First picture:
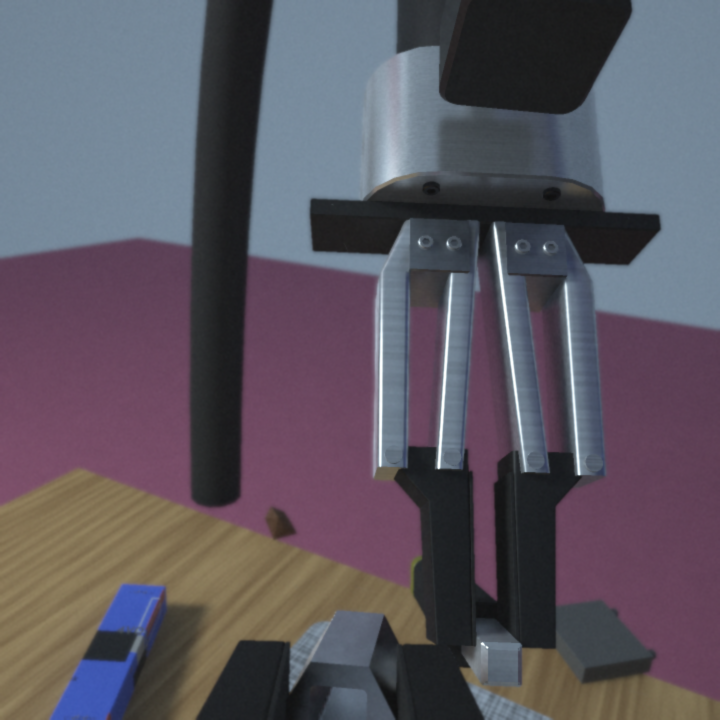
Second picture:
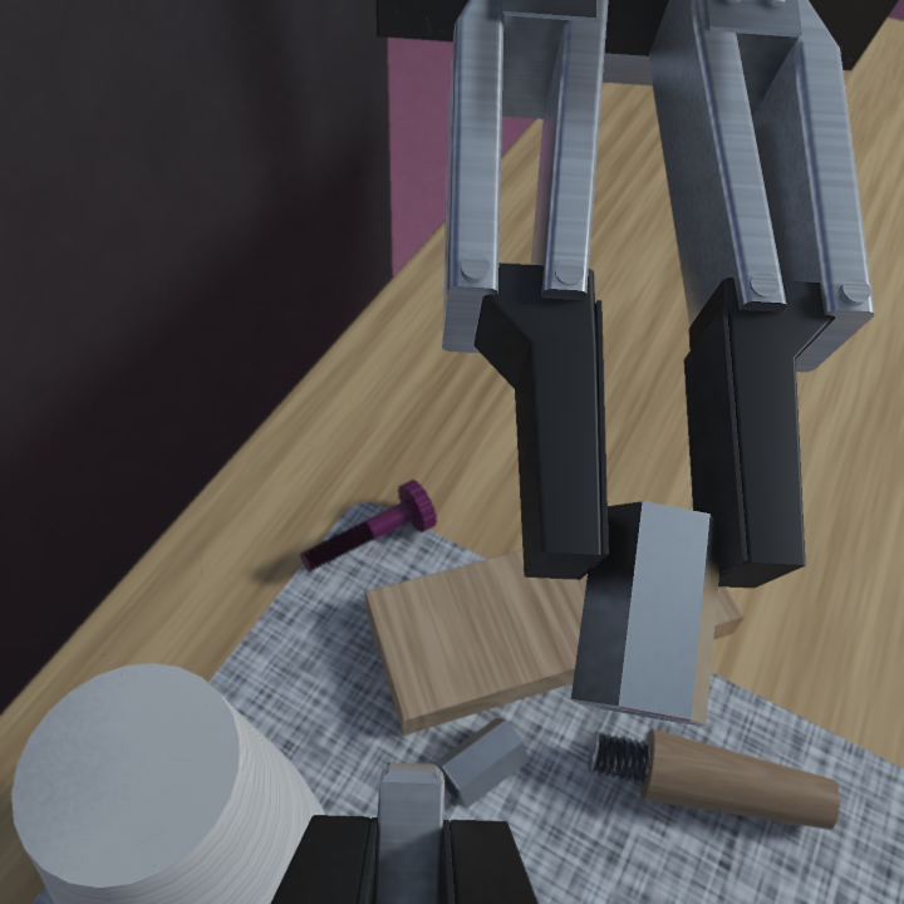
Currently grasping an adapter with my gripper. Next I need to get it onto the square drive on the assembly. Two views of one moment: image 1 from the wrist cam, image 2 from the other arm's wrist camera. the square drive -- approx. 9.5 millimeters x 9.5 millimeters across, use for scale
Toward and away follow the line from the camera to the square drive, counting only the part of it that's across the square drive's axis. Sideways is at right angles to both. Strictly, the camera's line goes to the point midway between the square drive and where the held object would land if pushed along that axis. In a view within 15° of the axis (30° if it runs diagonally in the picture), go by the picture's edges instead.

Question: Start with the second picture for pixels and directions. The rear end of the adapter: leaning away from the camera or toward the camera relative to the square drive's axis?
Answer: away

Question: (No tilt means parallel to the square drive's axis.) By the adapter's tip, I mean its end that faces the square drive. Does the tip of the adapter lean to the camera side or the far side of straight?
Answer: It leans to the camera side, by 6.6°.

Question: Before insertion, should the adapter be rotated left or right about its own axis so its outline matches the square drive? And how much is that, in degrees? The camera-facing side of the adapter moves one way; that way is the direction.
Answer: 0.0 deg

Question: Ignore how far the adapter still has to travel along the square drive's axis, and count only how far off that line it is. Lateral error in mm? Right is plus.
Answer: 33.4 mm
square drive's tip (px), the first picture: (502, 665)
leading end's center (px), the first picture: (359, 653)
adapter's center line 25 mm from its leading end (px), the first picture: (341, 704)
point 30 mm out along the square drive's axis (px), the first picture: (540, 712)
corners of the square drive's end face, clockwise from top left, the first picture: (485, 646), (520, 648), (520, 684), (485, 683)
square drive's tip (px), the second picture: (412, 767)
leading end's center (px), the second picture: (638, 714)
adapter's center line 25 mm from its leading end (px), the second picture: (656, 550)
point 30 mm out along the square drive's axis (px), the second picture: (421, 565)
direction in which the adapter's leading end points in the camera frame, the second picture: [-0.18, 0.94, -0.29]
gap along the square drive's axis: 9.3 mm
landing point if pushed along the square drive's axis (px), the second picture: (638, 779)
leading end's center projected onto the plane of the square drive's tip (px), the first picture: (358, 642)
